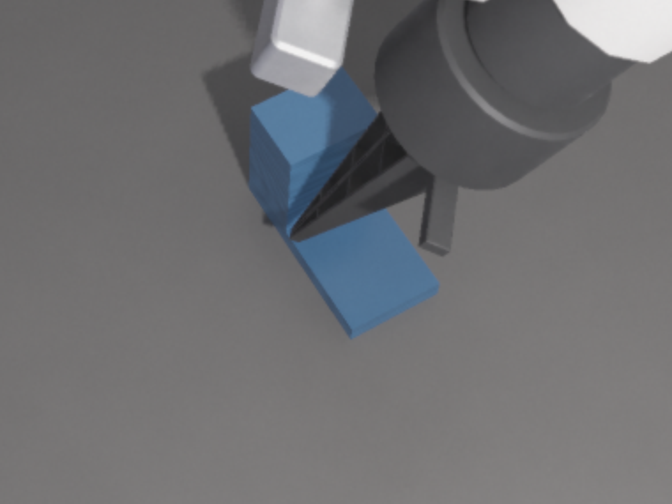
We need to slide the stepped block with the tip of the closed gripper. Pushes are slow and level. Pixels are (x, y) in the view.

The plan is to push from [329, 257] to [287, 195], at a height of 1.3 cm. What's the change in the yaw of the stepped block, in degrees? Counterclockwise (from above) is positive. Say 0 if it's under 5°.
-15
